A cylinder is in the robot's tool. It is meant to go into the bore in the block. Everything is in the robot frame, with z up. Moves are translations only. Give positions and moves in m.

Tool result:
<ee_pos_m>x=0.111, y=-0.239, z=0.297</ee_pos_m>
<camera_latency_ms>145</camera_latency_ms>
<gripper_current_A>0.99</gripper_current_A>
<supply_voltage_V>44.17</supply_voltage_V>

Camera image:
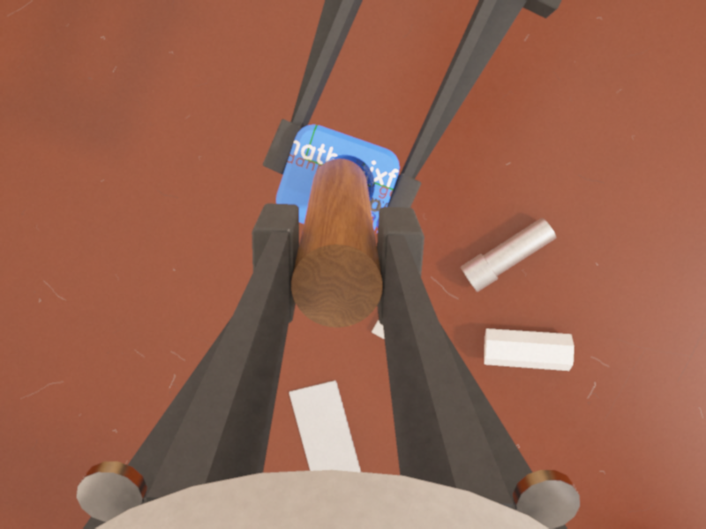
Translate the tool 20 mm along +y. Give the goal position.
x=0.111, y=-0.219, z=0.297

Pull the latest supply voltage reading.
44.17 V
